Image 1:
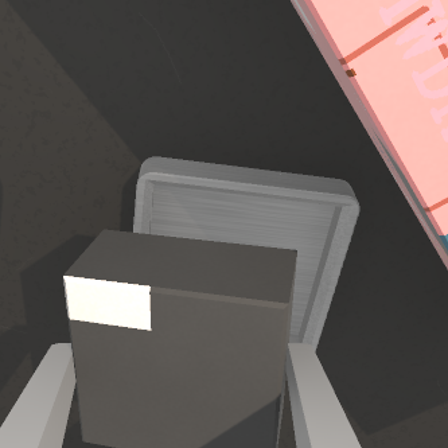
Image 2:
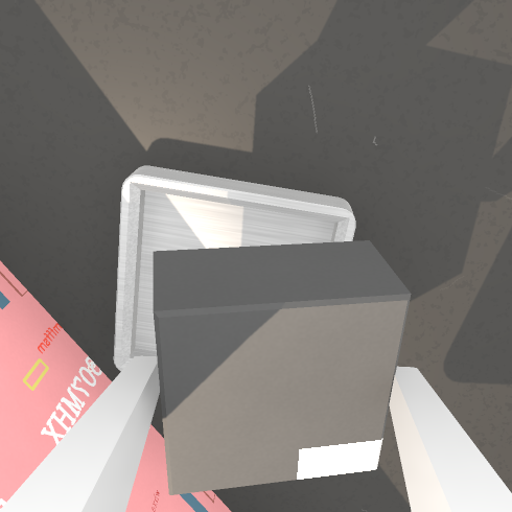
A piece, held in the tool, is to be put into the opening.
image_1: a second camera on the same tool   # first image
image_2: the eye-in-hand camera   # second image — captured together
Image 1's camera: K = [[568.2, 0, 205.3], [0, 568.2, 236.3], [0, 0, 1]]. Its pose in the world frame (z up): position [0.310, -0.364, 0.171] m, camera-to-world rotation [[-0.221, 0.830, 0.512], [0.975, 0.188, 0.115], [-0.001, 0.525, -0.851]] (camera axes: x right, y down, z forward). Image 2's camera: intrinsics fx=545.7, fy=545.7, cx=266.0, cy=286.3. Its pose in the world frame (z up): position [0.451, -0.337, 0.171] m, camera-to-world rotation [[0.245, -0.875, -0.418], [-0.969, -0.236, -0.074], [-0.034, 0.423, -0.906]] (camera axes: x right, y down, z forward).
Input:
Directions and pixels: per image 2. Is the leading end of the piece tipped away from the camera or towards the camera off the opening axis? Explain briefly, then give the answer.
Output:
Leading end at (261, 333)
20 mm back along its center line: (279, 396)
If it were straight, that would be at (256, 388)
The difference has a component of 5.8 px away from the camera
At about 4.55 px/mm, that's 5.8 / 4.55 = 1.3 mm
Its rear end leans asin(1.3 / 20) = 4° that way, so its leading end points towards the camera
=> towards
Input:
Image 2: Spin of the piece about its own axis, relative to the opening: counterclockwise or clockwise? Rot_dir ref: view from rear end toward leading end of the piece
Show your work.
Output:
Across its leading end, its midline runs from (164, 340) to (352, 326)
Matched to the opening, that would run from (164, 329) to (350, 336)
So it's rolled about 8° counterclockwise
=> counterclockwise
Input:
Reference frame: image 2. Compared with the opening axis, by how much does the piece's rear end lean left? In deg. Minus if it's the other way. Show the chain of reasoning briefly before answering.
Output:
Leading end at (261, 333)
20 mm back along its center line: (279, 396)
If it were straight, that would be at (256, 388)
The difference has a component of 24.5 px right
At about 5.5 px/mm, that's 24.5 / 5.5 = 4.5 mm
Its rear end leans asin(4.5 / 20) = 13° that way, so its leading end points left
=> -13
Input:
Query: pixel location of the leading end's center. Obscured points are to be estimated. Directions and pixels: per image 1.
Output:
(197, 319)
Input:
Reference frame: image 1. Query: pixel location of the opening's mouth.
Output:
(234, 277)
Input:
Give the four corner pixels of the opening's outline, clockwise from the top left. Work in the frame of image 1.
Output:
(153, 188), (344, 210), (301, 352), (139, 335)
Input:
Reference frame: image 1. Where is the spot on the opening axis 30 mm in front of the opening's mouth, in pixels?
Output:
(240, 361)
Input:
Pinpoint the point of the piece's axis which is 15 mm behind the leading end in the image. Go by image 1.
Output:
(181, 360)
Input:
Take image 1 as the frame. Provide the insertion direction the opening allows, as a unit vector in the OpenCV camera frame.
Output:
[0.00, -0.52, 0.85]
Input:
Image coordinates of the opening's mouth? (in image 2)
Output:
(226, 298)
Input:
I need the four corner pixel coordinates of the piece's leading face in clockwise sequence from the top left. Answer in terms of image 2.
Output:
(157, 252), (364, 242), (343, 396), (169, 414)
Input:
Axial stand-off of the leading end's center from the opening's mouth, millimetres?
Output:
16.4 mm
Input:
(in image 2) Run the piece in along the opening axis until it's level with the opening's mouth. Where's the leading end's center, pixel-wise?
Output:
(264, 299)
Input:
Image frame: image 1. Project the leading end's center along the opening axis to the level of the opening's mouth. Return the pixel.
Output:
(198, 278)
